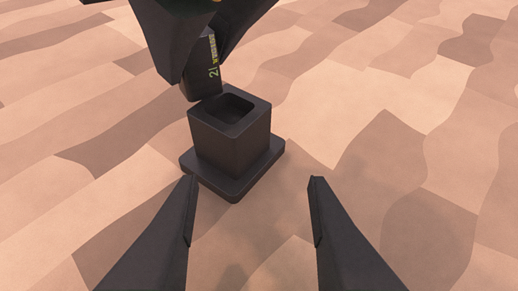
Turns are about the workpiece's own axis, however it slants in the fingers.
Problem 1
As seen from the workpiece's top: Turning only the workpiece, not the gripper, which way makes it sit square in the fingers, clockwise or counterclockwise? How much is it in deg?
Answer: counterclockwise, 24°
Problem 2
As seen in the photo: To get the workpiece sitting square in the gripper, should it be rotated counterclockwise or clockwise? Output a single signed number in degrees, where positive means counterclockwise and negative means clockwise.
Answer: 24
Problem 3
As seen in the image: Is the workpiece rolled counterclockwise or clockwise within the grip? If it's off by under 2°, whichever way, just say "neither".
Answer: clockwise
